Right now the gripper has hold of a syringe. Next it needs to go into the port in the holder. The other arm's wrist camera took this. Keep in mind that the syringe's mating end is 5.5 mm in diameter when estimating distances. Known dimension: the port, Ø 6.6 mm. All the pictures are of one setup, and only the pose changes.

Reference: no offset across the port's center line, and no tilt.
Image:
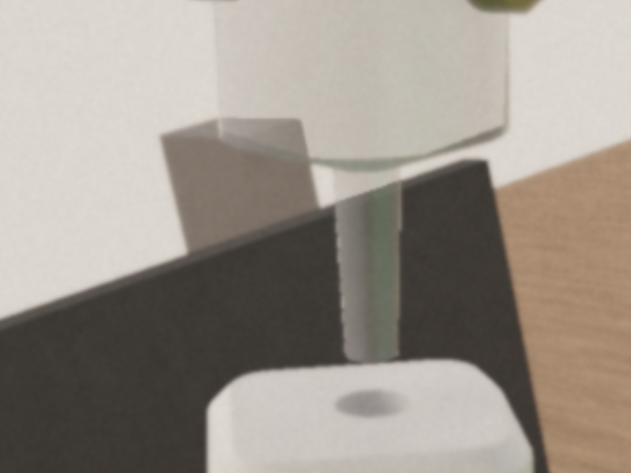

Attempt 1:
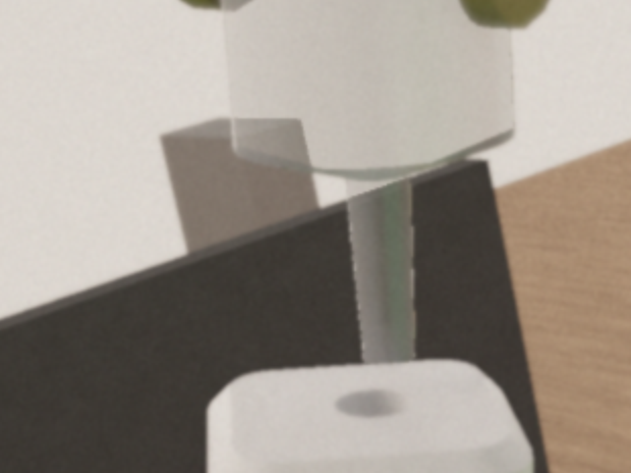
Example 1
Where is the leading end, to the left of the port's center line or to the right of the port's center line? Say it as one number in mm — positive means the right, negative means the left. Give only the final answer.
1.5

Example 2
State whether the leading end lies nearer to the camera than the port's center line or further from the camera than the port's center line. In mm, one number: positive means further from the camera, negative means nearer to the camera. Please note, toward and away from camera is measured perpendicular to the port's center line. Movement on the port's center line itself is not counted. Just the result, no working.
3.1

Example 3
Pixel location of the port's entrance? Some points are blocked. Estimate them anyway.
(373, 403)

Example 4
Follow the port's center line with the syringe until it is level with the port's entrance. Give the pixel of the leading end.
(390, 389)

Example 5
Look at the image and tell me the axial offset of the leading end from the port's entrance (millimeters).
2.9

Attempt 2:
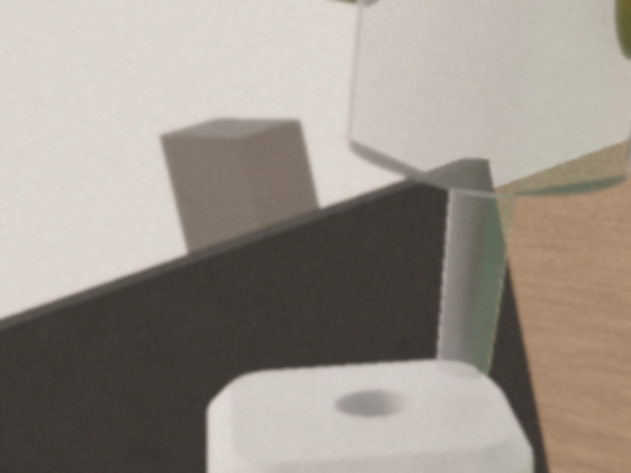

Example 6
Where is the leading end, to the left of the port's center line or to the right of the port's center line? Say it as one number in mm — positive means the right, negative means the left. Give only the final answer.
7.7

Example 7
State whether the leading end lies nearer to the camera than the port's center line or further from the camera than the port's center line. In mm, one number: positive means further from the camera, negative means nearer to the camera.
1.1

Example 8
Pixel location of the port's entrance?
(373, 403)

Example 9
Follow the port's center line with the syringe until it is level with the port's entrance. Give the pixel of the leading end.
(463, 396)

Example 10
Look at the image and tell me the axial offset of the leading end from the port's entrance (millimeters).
2.5
